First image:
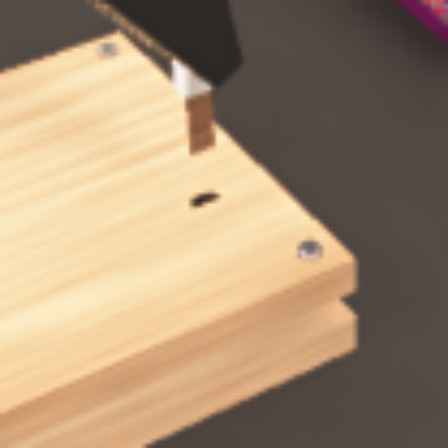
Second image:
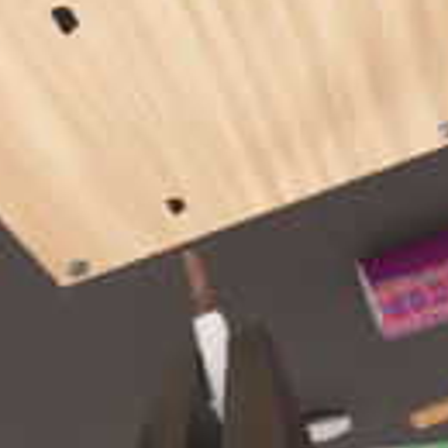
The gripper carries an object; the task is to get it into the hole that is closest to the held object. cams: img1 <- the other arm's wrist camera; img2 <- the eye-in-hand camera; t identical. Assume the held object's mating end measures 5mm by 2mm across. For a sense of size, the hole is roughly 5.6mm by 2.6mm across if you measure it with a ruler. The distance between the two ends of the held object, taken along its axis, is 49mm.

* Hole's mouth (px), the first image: [203, 198]
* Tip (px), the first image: [200, 148]
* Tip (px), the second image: [191, 256]
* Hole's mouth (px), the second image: [177, 205]
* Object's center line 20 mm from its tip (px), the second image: [220, 361]
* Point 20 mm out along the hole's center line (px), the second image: [203, 301]
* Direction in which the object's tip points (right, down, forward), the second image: [-0.22, -0.71, 0.67]
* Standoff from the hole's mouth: 10.9 mm
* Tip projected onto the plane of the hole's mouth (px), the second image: [177, 206]
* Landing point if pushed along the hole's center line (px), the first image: [204, 198]
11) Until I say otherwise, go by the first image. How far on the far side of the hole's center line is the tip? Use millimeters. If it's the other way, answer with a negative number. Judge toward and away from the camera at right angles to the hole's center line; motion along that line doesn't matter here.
0.1
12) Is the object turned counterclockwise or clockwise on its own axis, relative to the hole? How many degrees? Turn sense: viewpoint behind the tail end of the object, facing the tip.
Hard to tell from this view: somewhere between 20° clockwise and 16° counterclockwise. I'd look again from closer, or from another side.
